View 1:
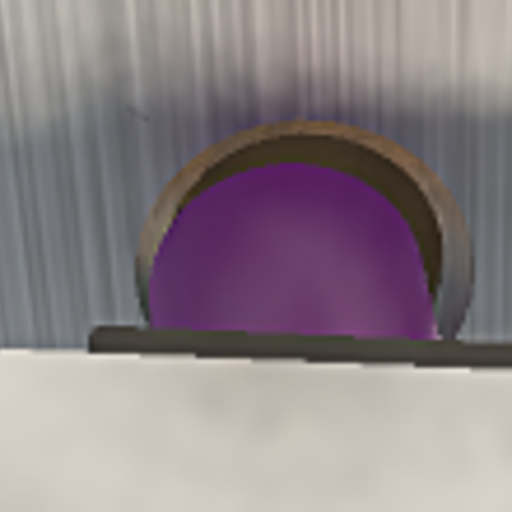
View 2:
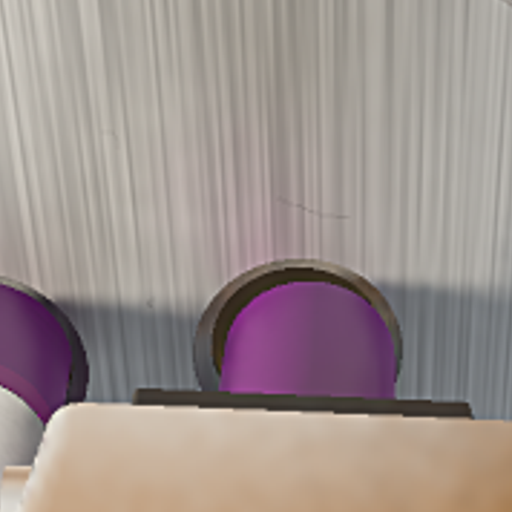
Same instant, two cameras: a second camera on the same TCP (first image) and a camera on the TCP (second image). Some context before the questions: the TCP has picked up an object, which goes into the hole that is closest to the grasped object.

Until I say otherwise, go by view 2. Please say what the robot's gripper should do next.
Tilt the object's rear end 4° right, pivoting on its tip. Shift the object 1 mm left. Then push it straight in.
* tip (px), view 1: (286, 286)
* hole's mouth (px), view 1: (304, 277)
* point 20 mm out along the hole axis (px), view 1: (309, 495)
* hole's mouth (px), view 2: (297, 355)
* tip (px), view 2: (309, 357)
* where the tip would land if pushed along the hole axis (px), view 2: (309, 353)
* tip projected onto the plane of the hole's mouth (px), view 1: (286, 280)
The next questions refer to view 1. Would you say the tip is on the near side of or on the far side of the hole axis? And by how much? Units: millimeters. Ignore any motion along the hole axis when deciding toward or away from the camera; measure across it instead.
0 mm
